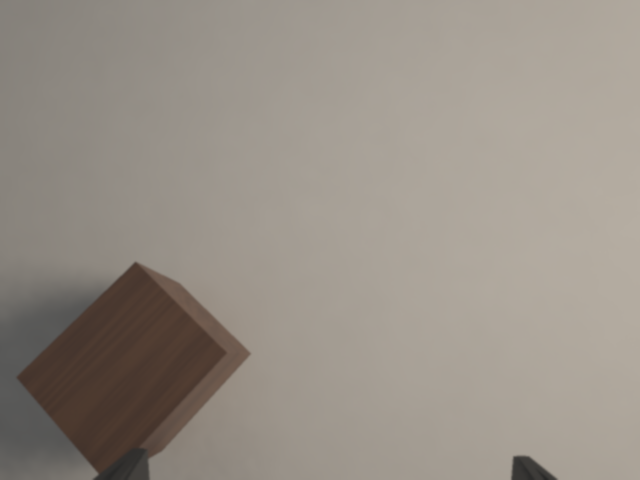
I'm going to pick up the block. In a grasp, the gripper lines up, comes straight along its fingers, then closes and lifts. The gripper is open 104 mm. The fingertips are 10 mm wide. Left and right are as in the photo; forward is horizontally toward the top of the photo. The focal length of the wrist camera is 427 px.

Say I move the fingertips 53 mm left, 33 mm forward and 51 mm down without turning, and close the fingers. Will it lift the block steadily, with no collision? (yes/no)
no

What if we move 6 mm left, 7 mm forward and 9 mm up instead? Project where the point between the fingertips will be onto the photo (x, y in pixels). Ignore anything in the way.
(306, 445)

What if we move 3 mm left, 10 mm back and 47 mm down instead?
(322, 467)

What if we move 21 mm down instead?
(328, 449)

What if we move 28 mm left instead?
(231, 466)

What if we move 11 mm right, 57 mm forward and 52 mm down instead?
(353, 294)
